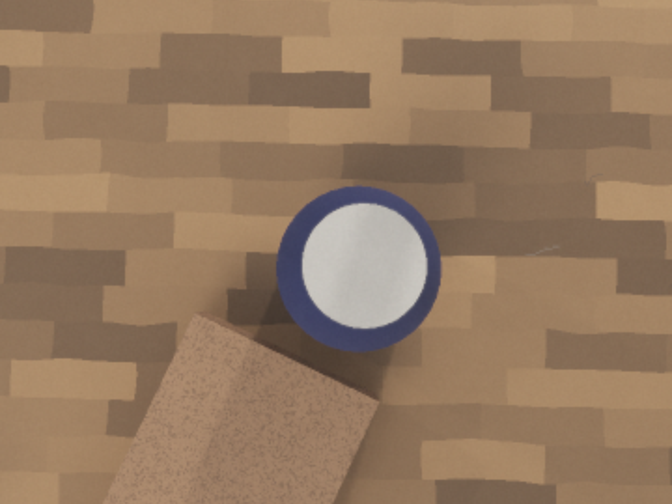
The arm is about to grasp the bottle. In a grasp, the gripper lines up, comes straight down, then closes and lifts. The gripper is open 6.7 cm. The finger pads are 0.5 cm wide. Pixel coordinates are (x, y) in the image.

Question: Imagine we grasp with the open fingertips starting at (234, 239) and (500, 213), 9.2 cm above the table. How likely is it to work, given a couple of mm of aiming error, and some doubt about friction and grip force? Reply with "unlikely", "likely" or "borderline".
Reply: borderline
